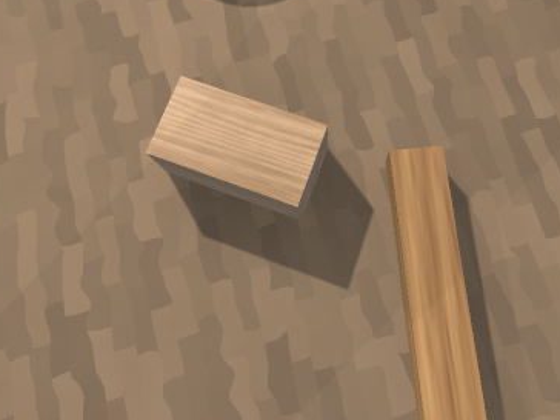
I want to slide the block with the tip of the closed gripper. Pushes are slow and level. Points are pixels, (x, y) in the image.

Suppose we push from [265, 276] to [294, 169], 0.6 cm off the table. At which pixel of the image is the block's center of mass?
[242, 150]

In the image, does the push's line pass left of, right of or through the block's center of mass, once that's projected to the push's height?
Right of it

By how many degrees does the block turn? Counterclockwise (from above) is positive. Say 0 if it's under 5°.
32
